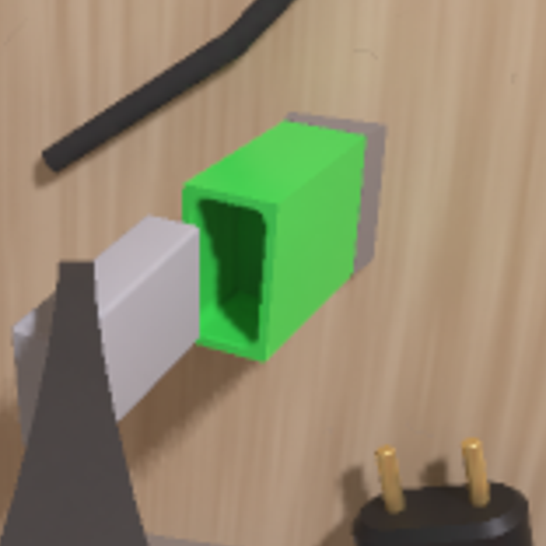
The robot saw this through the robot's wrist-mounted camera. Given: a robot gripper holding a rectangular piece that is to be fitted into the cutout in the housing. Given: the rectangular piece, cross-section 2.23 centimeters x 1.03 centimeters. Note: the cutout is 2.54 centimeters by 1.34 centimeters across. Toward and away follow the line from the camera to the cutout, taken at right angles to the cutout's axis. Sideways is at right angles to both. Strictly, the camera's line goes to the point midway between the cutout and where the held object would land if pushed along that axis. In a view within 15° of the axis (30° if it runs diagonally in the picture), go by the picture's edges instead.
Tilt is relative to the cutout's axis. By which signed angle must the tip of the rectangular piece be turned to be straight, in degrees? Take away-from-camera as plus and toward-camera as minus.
+4.4°

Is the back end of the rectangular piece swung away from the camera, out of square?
Yes

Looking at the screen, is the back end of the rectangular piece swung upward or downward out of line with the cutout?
downward

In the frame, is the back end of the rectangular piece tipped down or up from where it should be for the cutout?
down

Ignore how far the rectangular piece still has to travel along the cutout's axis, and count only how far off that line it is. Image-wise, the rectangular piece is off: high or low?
High

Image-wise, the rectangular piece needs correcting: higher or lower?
Lower

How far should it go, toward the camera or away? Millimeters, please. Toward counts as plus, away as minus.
+4.5 mm

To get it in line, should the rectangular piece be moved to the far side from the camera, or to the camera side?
To the camera side, 4.5 mm.

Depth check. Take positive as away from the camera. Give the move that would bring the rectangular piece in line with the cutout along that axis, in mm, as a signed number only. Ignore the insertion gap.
-4.5
